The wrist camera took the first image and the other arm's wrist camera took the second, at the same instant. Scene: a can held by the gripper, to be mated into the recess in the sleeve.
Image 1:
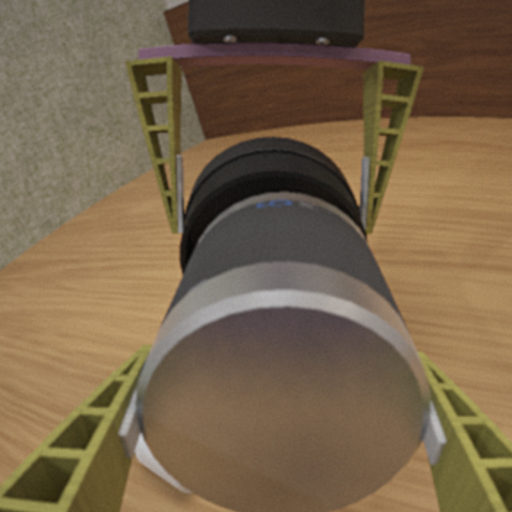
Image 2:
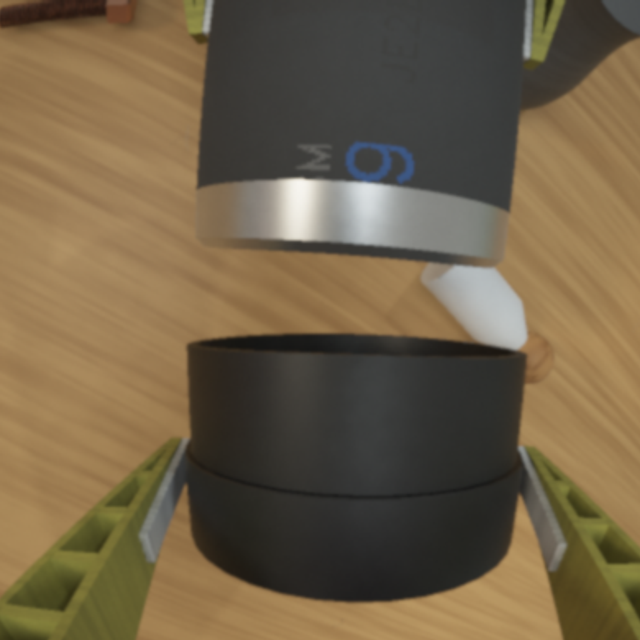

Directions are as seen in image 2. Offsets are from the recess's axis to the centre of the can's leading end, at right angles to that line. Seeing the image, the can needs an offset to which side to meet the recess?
The right
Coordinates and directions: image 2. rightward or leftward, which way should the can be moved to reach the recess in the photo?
rightward
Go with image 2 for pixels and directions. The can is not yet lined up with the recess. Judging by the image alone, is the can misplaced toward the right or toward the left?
Toward the left
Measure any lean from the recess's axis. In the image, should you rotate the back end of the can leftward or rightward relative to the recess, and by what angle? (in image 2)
Leftward, 3°
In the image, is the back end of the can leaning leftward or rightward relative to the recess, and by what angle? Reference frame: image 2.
Rightward, 3°
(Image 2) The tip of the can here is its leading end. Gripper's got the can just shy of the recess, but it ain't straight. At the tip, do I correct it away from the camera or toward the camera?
Toward
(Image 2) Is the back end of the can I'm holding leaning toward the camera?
Yes.
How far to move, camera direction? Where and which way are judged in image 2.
3 mm away from the camera.
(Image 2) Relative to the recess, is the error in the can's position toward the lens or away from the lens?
Toward the lens
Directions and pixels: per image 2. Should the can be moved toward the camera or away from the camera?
away from the camera
